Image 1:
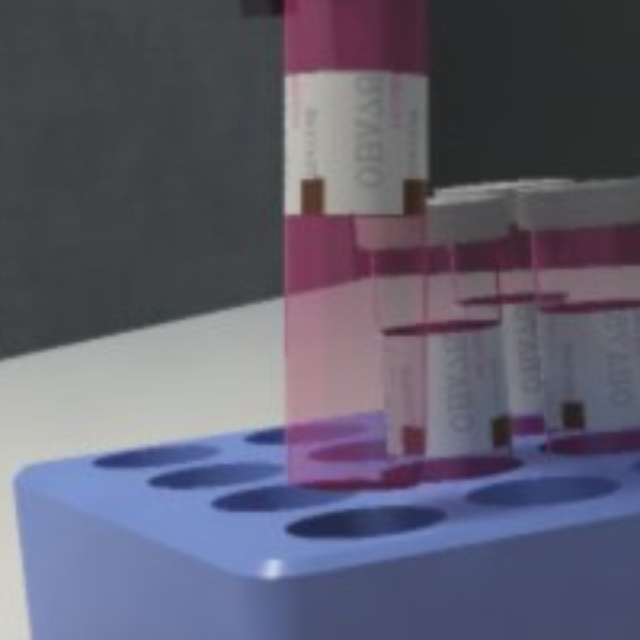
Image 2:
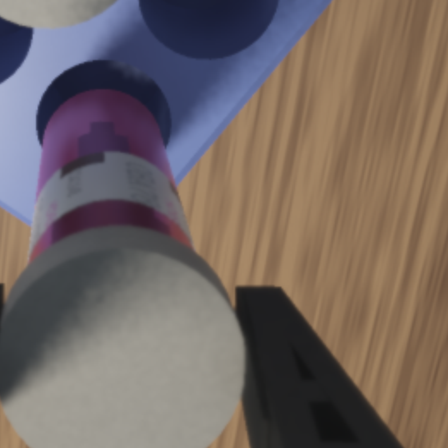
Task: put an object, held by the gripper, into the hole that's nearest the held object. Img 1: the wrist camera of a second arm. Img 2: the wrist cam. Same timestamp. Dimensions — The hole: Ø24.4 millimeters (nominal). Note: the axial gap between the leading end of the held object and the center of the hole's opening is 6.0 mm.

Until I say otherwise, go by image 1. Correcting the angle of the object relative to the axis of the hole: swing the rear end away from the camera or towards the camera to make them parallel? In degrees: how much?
4° towards

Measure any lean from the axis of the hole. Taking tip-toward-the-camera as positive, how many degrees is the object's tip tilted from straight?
4 degrees

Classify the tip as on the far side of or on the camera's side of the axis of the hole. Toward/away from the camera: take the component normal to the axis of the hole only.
Camera's side

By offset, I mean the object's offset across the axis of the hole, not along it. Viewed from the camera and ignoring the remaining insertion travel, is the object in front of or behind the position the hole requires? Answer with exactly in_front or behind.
in_front
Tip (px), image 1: x=356, y=485
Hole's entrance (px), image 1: x=365, y=522
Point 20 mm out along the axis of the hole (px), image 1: x=353, y=389
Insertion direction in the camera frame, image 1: [0.09, 0.98, 0.16]
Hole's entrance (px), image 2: x=103, y=124
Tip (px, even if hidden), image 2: x=102, y=145
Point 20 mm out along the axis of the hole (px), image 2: x=101, y=168
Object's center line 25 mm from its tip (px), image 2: x=106, y=191
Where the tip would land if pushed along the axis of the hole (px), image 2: x=102, y=133
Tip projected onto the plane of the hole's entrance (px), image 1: x=359, y=524
